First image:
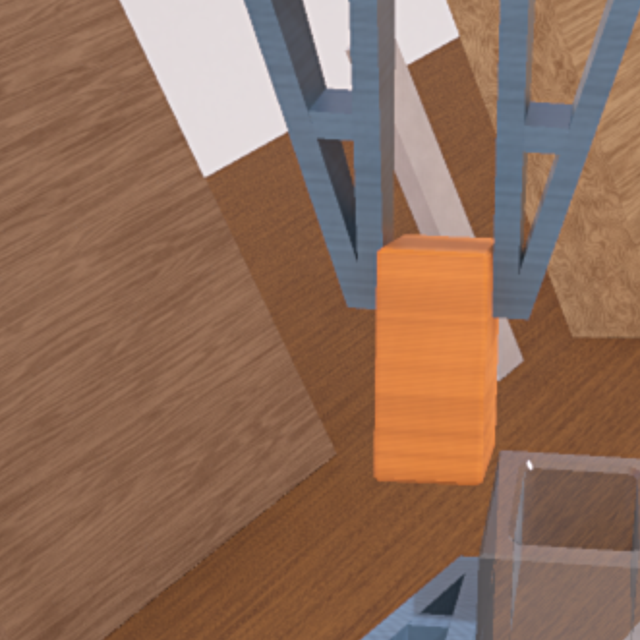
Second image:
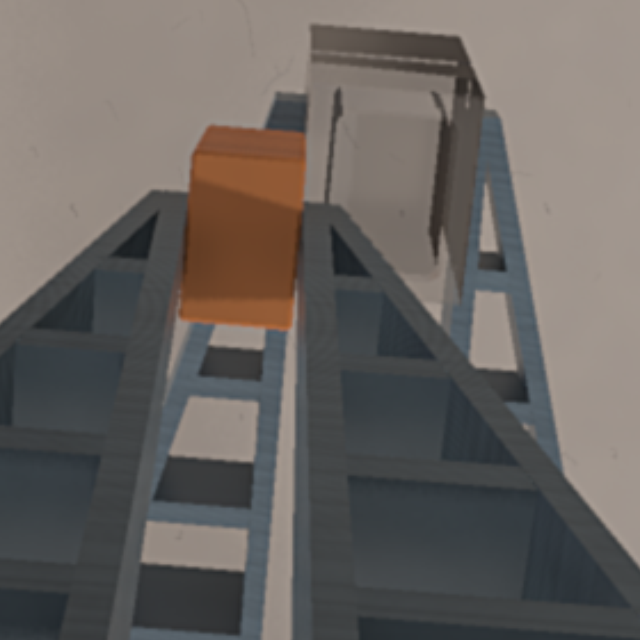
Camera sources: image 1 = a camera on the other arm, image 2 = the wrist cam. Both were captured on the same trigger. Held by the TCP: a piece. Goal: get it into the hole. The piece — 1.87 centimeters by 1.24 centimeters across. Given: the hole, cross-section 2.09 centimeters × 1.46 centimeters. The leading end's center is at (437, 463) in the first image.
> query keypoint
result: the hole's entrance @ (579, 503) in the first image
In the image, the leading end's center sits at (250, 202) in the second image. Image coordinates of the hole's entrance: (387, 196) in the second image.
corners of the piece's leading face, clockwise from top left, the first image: (401, 443), (491, 447), (478, 485), (377, 481)
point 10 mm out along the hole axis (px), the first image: (583, 428)
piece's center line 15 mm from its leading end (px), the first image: (440, 340)
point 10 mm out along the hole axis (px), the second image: (392, 224)
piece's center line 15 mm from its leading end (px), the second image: (245, 222)
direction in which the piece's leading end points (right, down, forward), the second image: [0.02, -0.04, 1.00]
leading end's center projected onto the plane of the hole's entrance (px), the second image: (251, 190)
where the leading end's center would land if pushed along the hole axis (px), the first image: (436, 496)
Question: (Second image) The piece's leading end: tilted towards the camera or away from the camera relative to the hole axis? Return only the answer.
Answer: away
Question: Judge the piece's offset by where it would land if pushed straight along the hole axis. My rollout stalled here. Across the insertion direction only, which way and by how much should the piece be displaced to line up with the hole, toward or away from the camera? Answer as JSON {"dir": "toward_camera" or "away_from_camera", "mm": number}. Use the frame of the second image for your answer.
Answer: {"dir": "away_from_camera", "mm": 1.3}
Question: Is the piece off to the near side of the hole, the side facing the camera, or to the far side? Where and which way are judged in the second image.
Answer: near
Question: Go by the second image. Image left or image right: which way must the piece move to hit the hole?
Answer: Image right
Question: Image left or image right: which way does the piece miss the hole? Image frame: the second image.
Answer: Image left
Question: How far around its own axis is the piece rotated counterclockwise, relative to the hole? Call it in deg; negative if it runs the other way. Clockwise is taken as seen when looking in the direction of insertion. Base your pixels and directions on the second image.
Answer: 0
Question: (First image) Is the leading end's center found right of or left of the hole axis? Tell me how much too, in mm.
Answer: 17.3 mm left
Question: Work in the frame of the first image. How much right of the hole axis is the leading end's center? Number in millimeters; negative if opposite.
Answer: -17.3
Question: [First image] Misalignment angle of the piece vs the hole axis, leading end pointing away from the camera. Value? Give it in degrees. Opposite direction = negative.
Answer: -11
